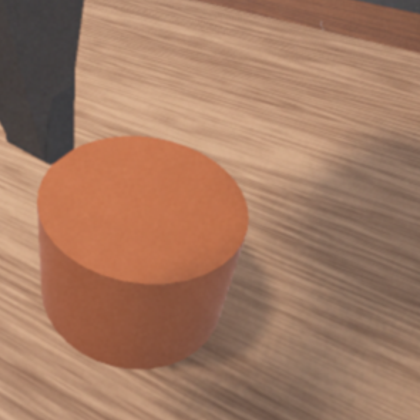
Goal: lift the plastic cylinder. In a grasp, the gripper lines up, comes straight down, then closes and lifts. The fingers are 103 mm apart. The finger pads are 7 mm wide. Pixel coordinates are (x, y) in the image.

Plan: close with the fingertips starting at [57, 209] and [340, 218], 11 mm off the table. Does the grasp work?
No
